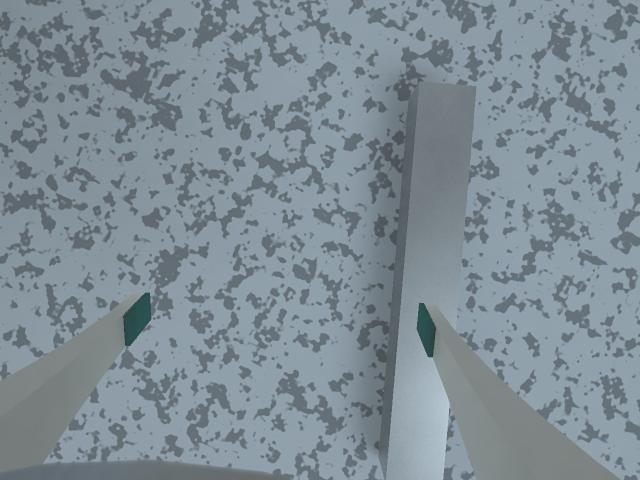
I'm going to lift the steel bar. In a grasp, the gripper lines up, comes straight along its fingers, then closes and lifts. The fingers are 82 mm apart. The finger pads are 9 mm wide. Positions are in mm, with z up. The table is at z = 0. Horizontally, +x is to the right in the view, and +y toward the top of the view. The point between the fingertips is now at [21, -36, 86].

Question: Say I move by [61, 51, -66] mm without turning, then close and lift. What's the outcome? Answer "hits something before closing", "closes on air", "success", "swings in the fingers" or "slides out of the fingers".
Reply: swings in the fingers
